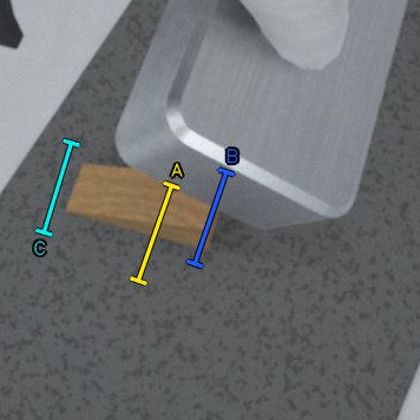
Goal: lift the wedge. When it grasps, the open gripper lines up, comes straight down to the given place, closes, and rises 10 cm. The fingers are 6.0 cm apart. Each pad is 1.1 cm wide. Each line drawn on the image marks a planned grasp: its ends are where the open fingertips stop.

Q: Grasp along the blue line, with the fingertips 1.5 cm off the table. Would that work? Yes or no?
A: Yes
